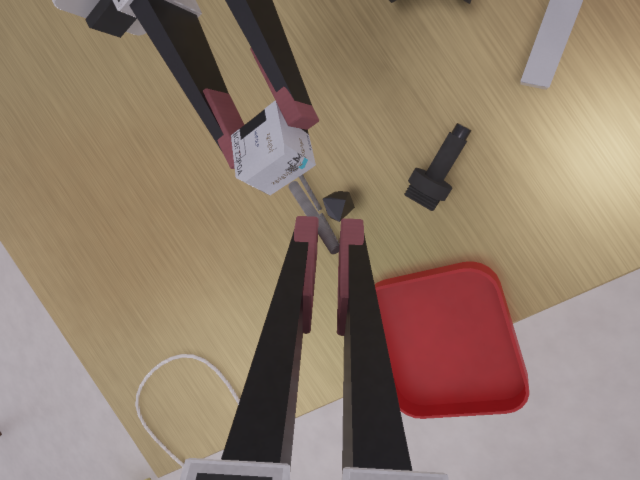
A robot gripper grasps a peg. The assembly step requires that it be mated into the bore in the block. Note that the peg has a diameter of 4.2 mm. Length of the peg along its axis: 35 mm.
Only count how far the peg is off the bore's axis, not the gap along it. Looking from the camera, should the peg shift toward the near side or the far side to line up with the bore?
Far side

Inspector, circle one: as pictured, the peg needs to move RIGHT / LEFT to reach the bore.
Right

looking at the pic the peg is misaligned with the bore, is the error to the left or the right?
to the left

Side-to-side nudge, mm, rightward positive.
1.3 mm

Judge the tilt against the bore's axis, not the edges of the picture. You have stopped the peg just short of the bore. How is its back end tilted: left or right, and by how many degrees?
Right, 16.8°

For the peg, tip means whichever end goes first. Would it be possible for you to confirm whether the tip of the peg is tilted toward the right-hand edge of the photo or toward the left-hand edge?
It is tilted toward the left-hand edge.

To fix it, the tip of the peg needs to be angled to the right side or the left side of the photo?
It needs to be angled to the right side.

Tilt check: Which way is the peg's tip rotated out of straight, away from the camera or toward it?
The tip is rotated 7.5° away from the camera.

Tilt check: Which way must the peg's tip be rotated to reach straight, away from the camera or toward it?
The tip must be rotated 7.5° toward the camera.

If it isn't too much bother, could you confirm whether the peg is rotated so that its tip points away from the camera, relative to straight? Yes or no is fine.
Yes
